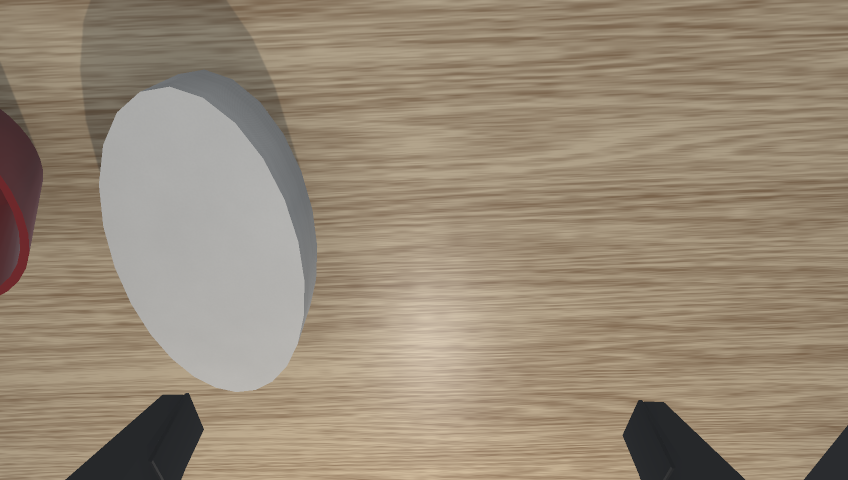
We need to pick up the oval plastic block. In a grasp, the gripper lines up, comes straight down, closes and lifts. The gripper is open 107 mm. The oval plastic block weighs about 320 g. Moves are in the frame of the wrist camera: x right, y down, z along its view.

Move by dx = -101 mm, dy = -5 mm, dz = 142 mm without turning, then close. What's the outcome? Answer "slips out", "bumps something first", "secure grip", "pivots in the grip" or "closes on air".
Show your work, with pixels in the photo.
Open fingertips: (152, 305) and (338, 308)
Their height above the table: 5 mm
Way in: clear.
The fingers overlap it by 25 mm from their tips.
Width at the pads: 79 mm
Once gripped, the pads press on it about 10° from head-on.
Weight: about 320 g
Center of mass: (222, 256), 43 mm horizontally from the middle of where it's gripped
The pads can hold that.
Answer: secure grip
